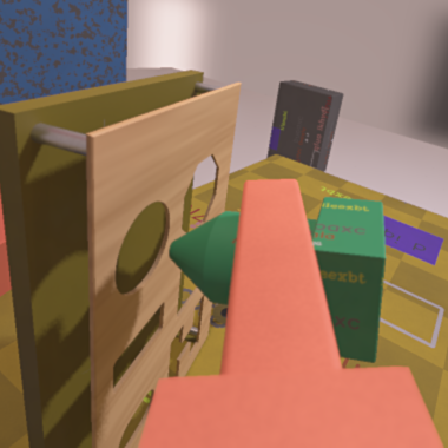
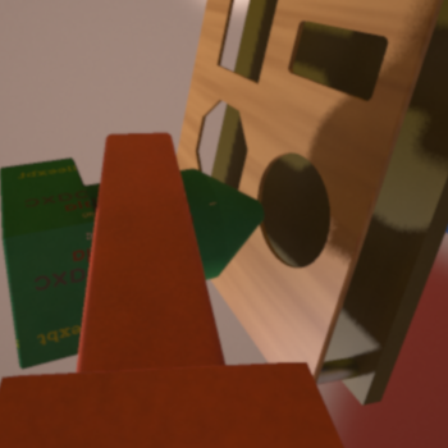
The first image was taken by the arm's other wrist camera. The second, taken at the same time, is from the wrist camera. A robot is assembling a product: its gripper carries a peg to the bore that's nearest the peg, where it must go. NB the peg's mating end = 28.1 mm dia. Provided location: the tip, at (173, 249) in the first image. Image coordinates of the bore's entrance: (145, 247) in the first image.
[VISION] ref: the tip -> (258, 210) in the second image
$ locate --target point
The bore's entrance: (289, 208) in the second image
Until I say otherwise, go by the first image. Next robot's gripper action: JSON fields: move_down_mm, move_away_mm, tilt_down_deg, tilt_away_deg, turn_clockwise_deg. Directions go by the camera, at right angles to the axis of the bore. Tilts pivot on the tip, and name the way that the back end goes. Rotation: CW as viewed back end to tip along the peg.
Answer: {"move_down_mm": 1.8, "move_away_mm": -0.3, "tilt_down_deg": 9, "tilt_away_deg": 6, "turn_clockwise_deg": 0}
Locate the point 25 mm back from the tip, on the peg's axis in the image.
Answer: (247, 258)
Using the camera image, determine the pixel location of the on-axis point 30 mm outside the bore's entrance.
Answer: (232, 273)
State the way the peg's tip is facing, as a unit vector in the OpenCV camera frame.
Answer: [-0.98, -0.07, 0.21]
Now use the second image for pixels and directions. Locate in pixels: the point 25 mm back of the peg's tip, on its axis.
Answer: (171, 227)
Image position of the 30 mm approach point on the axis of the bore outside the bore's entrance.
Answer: (191, 210)
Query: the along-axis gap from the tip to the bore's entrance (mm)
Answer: 9.0 mm
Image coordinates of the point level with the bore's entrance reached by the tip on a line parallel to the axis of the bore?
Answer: (285, 210)
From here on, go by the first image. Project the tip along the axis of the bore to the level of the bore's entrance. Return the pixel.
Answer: (148, 242)
